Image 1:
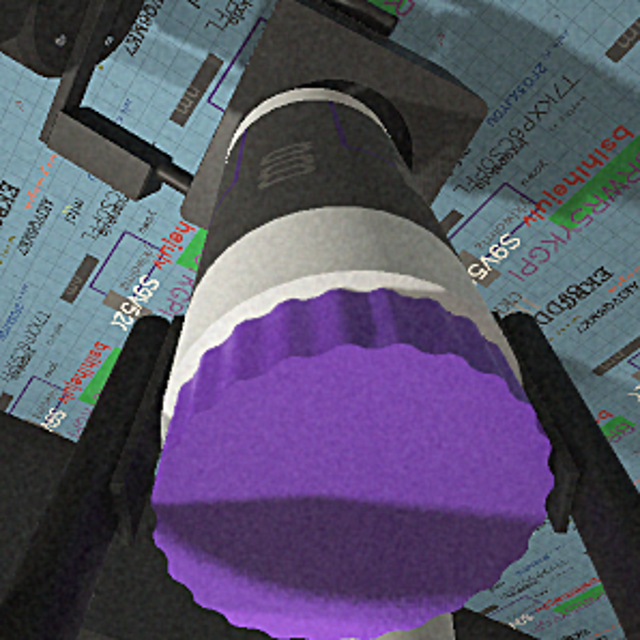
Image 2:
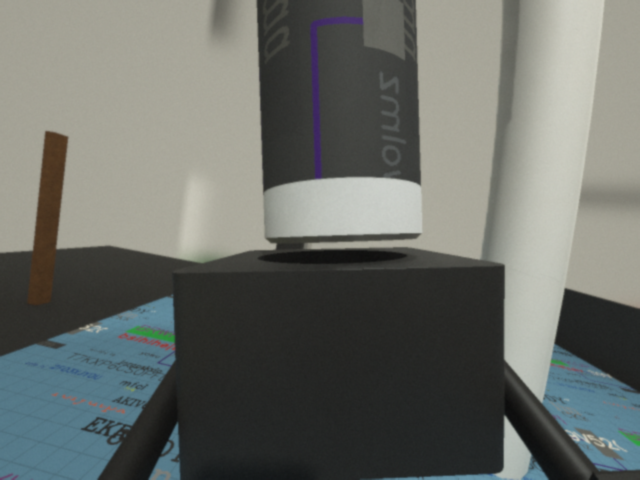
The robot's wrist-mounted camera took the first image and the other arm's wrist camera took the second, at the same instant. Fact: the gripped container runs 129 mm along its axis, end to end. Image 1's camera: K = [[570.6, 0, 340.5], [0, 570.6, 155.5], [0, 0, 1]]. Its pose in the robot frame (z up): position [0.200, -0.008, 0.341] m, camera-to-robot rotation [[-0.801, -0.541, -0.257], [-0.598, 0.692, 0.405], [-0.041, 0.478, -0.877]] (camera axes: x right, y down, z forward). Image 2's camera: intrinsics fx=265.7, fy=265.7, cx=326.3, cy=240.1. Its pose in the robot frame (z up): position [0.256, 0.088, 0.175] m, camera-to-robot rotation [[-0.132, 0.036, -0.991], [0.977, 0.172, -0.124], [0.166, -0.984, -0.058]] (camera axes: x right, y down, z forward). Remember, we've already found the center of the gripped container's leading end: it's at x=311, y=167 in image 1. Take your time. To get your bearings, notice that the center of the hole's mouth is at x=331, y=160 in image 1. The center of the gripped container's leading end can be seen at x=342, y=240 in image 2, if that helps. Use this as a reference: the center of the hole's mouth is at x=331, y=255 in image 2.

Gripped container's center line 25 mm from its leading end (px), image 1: x=315, y=197
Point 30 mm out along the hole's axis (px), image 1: x=337, y=193
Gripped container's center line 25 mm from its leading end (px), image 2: x=340, y=175
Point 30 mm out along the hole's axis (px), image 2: x=330, y=180
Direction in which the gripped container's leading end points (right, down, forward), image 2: [0.03, 1.00, 0.01]
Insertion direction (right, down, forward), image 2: [0.02, 1.00, 0.03]
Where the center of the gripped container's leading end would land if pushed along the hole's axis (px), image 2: x=342, y=256
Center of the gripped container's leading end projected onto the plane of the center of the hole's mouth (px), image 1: x=311, y=161
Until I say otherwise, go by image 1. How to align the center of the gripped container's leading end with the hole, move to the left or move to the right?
Right
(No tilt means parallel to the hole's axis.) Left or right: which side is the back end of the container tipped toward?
Right
